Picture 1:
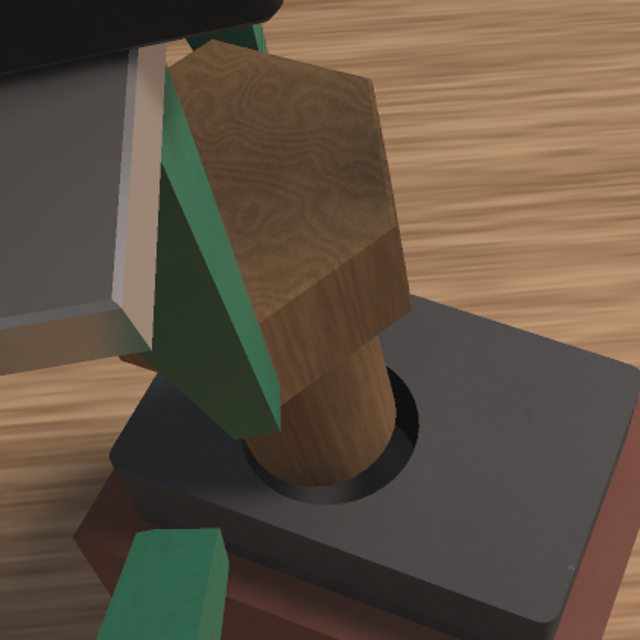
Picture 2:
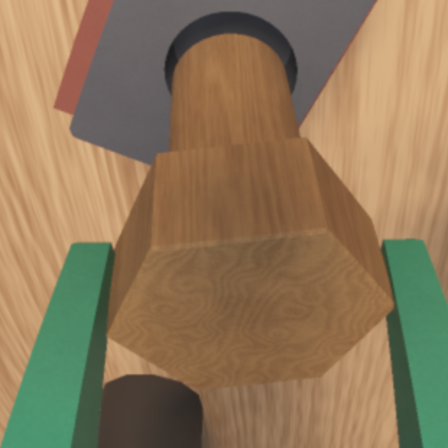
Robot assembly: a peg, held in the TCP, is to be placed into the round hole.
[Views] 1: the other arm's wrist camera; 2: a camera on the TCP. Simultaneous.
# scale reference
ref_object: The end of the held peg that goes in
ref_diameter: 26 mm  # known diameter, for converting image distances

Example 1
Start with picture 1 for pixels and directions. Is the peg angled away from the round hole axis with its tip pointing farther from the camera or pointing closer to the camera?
Farther

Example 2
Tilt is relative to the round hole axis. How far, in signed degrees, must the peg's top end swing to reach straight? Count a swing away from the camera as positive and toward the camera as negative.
+4°

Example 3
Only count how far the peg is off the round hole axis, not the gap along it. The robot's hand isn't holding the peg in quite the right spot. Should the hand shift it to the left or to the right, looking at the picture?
It should shift it to the right.

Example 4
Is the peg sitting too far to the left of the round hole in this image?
Yes

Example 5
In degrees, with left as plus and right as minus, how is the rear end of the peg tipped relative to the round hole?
+6°

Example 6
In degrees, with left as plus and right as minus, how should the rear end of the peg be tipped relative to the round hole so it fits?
-6°
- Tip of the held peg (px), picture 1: (320, 416)
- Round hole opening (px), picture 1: (329, 424)
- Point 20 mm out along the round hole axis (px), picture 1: (319, 360)
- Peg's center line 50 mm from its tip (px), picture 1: (252, 247)
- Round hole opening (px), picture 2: (230, 73)
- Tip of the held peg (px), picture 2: (229, 84)
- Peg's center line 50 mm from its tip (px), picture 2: (244, 251)
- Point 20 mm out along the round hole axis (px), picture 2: (228, 117)
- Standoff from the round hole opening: 0.27 cm
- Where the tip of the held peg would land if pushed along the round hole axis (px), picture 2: (229, 78)
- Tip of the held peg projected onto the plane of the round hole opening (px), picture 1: (321, 424)

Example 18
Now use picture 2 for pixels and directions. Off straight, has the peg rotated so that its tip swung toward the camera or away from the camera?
Toward the camera

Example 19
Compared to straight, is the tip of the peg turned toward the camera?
Yes
